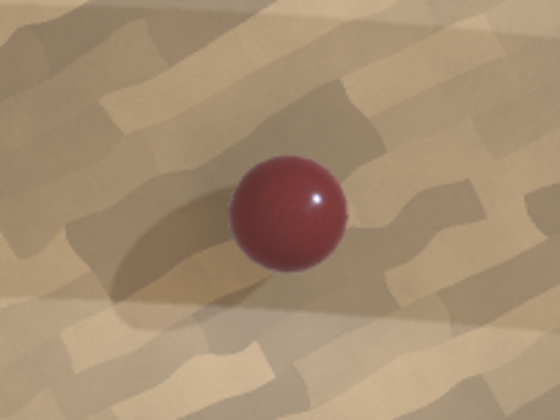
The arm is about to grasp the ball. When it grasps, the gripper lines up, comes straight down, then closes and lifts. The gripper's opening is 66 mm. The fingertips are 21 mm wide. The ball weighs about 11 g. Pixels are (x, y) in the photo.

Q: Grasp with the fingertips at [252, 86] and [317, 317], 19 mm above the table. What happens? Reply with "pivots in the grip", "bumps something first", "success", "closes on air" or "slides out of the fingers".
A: success
